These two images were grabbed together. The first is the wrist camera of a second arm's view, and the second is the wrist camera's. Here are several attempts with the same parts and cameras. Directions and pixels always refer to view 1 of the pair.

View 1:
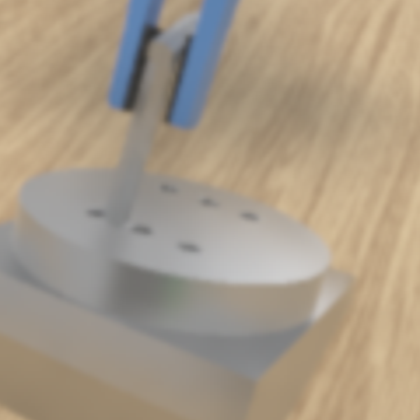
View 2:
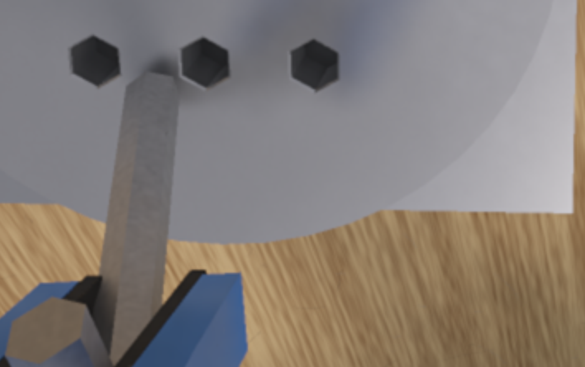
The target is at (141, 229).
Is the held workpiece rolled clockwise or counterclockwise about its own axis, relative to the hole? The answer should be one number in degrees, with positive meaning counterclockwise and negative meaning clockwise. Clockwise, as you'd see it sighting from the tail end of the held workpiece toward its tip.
+8

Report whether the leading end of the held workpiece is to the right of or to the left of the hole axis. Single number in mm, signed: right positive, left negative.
-7.6

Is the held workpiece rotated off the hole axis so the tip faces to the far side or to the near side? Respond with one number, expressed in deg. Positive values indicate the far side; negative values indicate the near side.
+22

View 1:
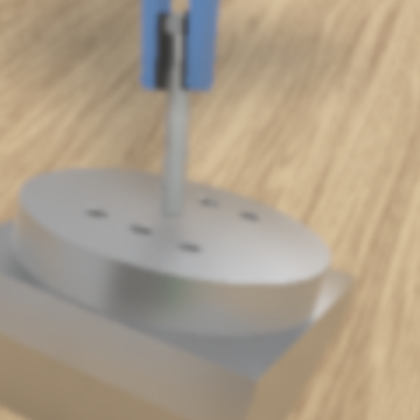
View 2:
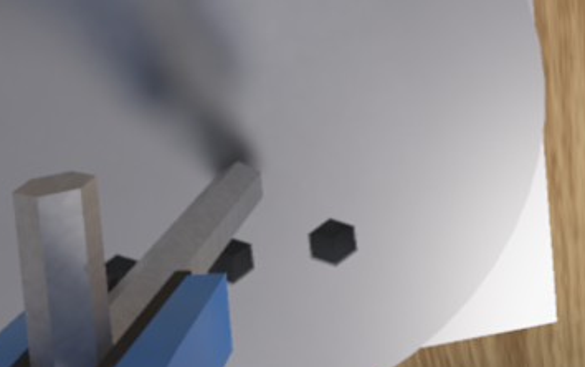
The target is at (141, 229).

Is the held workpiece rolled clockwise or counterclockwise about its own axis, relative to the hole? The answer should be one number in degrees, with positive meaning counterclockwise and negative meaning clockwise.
-1

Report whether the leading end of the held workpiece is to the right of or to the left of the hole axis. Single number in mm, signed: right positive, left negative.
+8.1

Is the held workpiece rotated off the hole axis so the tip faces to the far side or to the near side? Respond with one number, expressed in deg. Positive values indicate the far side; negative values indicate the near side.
-12

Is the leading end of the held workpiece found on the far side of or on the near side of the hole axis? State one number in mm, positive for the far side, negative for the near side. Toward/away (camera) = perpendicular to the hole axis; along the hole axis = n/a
+10.2

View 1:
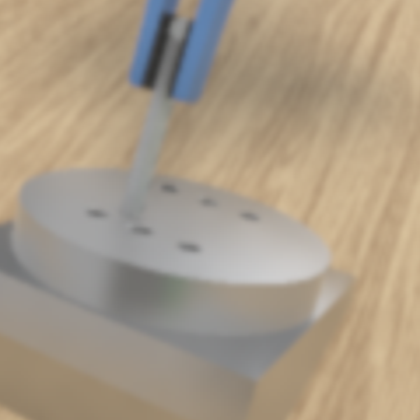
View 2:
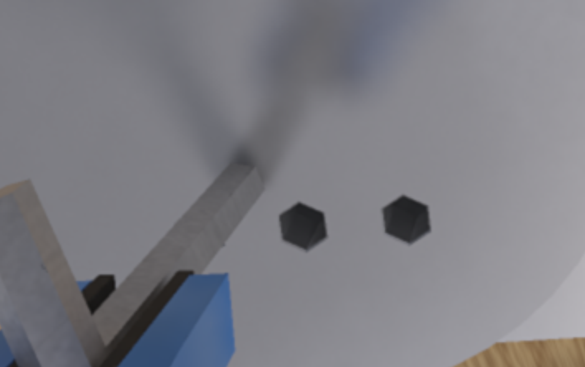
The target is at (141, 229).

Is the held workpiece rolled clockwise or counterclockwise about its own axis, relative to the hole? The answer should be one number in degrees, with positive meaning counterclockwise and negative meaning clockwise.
+17

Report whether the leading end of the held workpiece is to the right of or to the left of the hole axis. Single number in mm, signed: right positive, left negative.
-3.9

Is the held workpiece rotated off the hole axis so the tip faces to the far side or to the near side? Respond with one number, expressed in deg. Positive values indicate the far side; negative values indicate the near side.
-5

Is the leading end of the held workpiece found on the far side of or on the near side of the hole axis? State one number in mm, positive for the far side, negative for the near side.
+10.0

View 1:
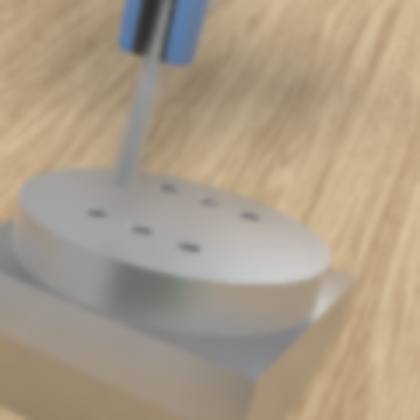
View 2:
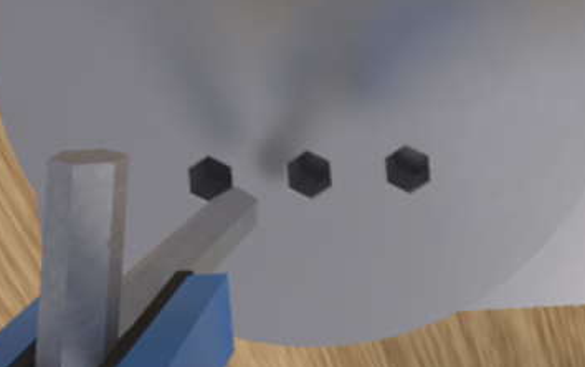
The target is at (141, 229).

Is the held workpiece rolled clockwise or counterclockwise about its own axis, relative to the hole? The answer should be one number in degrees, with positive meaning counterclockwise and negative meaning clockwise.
-6

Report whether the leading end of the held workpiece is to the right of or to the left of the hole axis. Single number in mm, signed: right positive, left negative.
-7.7

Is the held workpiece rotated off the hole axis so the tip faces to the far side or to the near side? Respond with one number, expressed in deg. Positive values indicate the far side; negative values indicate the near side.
-5

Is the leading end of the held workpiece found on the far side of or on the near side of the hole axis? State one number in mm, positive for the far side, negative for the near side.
+2.6

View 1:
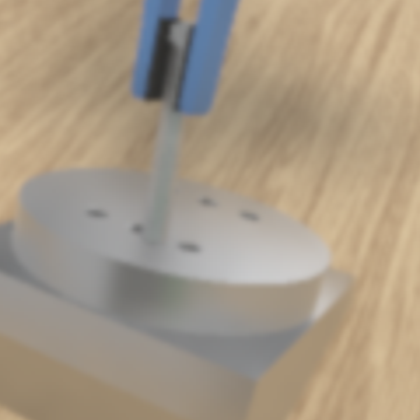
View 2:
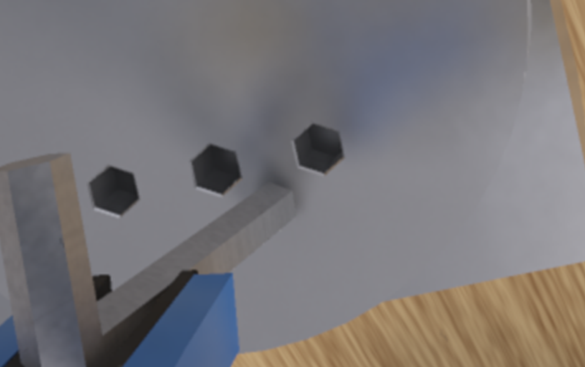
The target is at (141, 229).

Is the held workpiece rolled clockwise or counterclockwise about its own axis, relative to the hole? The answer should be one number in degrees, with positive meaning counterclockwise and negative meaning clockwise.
-1

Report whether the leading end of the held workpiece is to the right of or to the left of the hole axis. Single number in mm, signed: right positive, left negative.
+3.9

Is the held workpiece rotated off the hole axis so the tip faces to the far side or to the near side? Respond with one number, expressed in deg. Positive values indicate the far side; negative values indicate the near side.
-6

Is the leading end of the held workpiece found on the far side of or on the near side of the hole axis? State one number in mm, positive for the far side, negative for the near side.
-9.1

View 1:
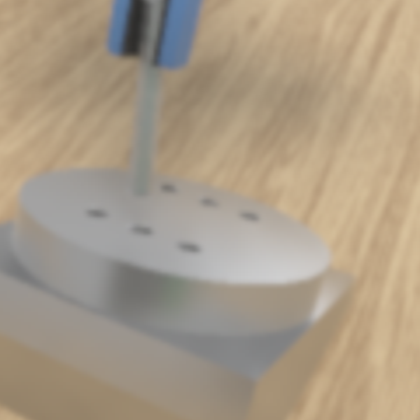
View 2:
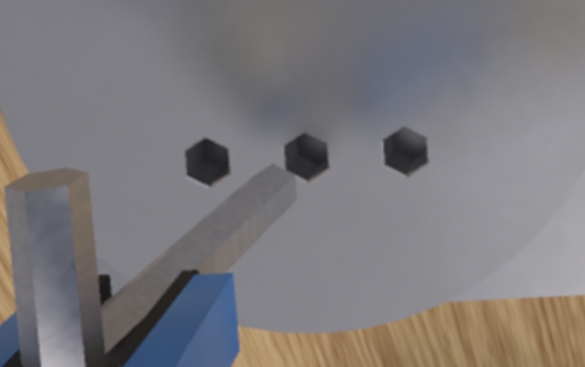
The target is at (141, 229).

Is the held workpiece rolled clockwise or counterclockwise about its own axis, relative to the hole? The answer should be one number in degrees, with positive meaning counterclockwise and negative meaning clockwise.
0

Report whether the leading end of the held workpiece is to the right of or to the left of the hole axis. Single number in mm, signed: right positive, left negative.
-2.4

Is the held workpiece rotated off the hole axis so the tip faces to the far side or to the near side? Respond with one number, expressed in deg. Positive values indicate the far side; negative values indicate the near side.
-1

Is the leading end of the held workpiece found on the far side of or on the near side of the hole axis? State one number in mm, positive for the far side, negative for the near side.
-0.3
